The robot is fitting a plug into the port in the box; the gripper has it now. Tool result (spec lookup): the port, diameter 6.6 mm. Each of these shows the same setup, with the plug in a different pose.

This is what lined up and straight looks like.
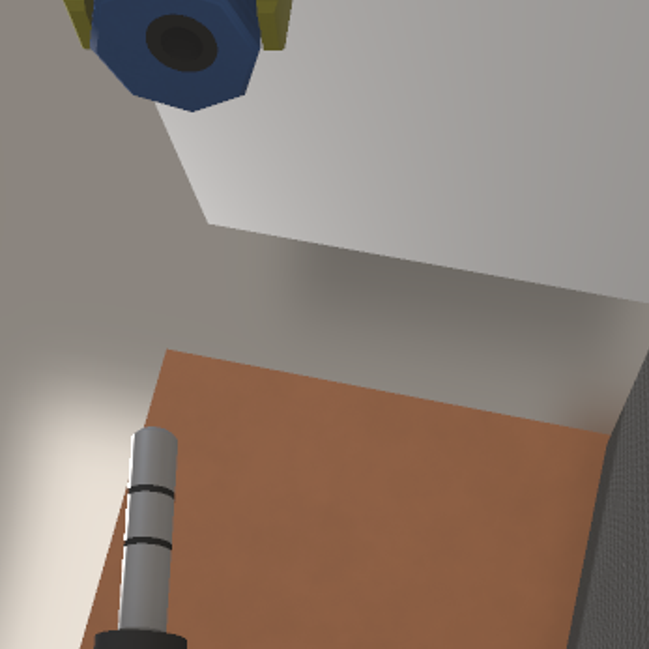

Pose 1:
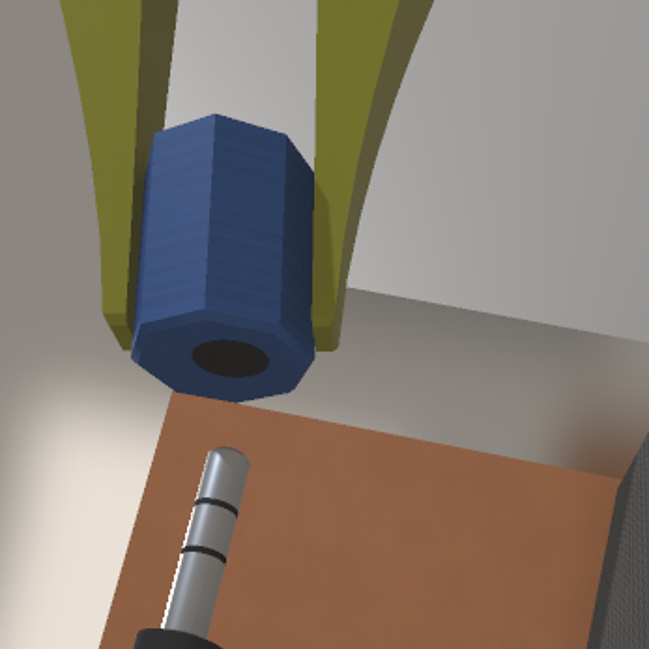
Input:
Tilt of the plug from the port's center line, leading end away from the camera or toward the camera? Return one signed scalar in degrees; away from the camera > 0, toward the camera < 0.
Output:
4
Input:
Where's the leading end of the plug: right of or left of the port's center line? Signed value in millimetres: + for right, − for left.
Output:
0.6

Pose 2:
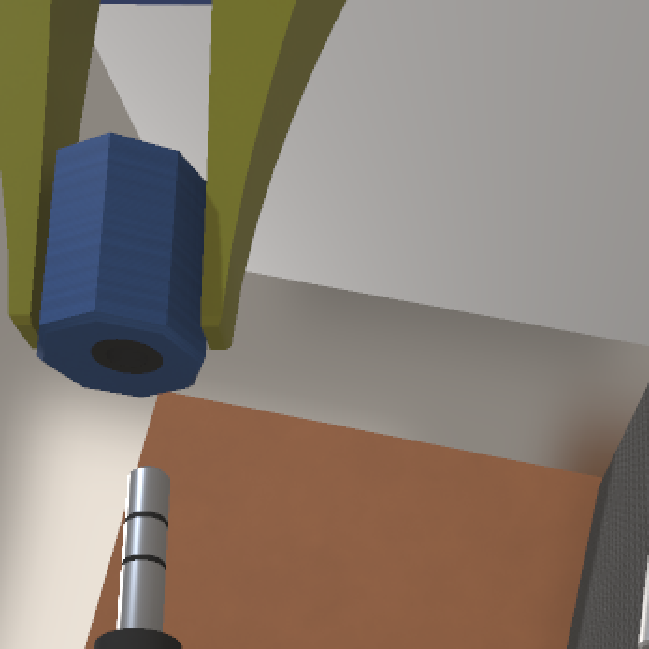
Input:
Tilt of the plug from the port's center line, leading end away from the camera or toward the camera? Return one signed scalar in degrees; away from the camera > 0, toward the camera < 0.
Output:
15
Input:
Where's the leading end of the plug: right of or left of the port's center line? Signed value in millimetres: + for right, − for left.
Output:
4.7

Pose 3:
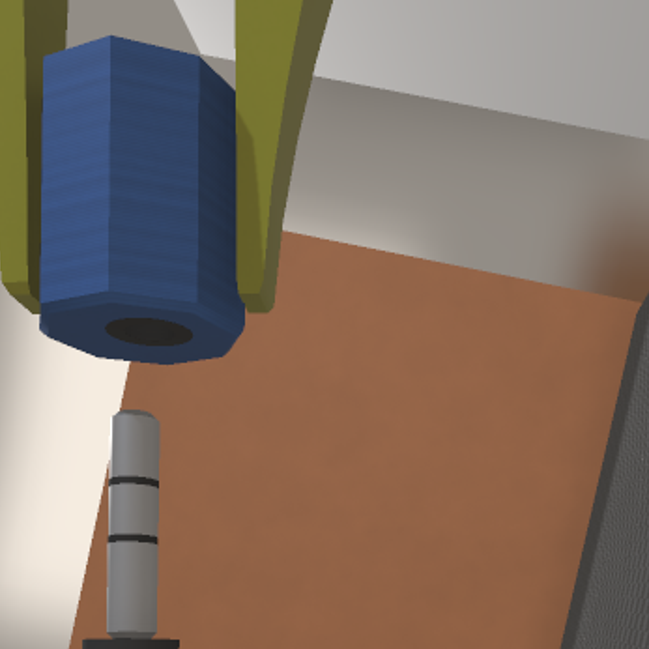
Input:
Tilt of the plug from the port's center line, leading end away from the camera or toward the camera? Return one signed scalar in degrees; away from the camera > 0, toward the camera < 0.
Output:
2
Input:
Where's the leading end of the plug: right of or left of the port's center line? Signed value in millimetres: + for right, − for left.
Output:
-1.7

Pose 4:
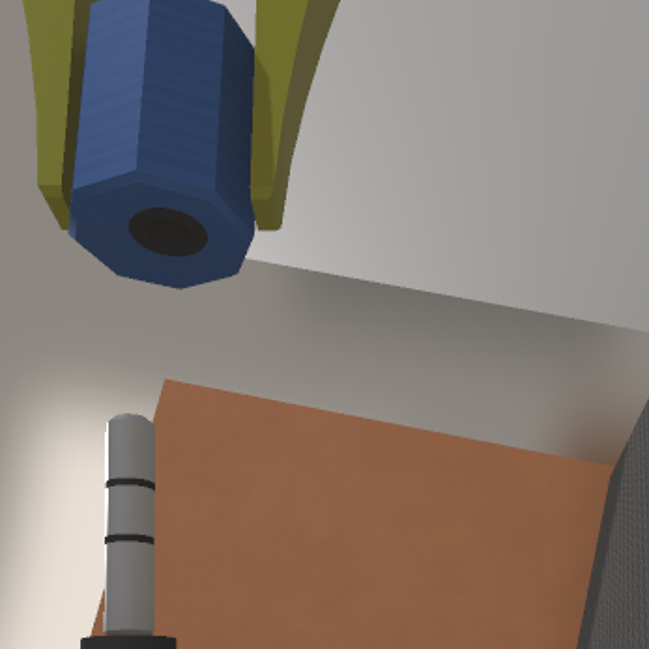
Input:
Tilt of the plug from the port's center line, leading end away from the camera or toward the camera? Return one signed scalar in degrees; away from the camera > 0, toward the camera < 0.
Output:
-6
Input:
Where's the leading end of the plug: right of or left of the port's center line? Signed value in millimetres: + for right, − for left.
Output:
-3.2

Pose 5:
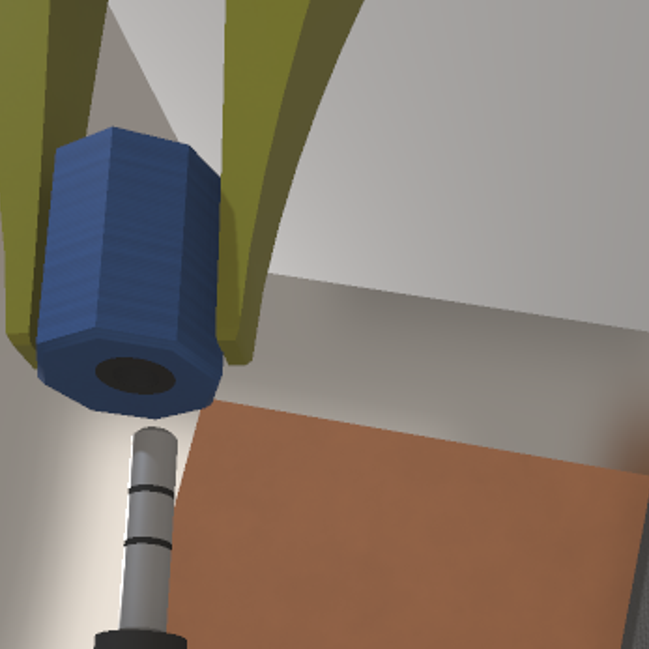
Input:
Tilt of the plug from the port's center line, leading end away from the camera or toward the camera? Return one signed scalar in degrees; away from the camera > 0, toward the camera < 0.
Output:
0
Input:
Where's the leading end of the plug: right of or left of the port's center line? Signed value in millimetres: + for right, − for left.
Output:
3.3

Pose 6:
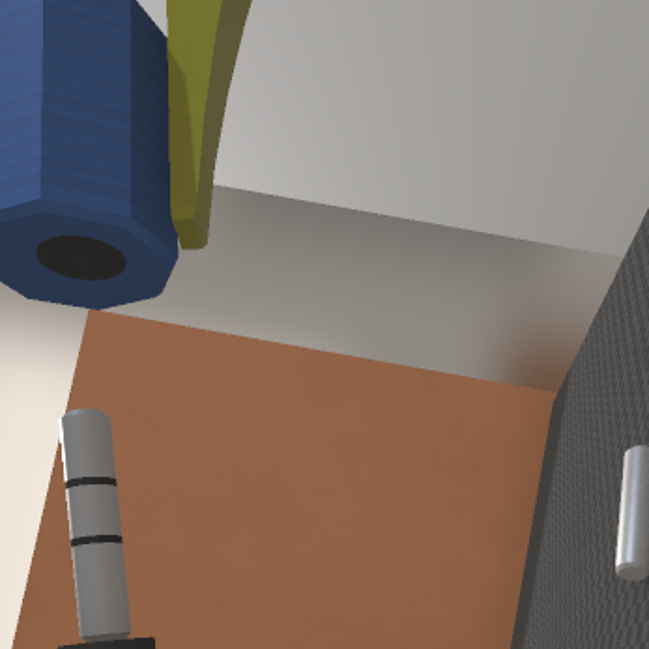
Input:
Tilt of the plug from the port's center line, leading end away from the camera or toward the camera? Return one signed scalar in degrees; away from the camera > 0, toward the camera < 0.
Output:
-5
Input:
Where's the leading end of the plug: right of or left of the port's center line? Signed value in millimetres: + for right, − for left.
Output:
0.5

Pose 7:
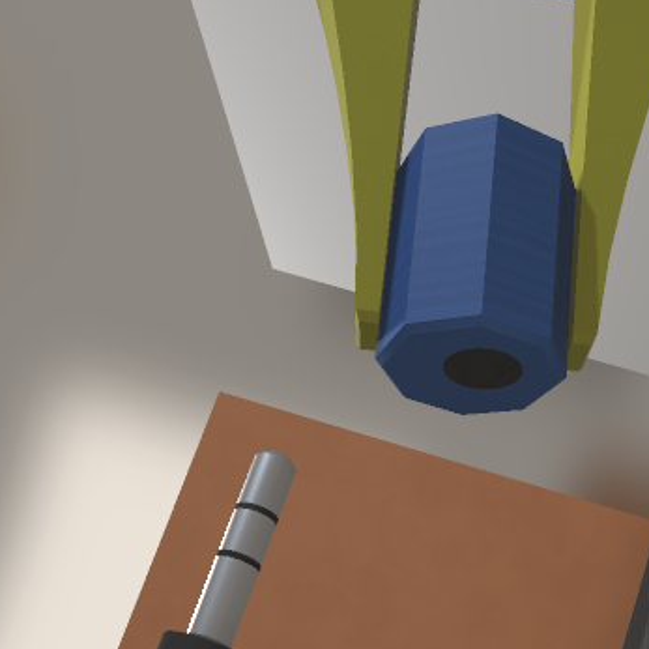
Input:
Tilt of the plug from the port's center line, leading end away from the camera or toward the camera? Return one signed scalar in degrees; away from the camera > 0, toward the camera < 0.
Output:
2
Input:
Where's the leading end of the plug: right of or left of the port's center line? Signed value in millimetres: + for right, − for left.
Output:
-27.8
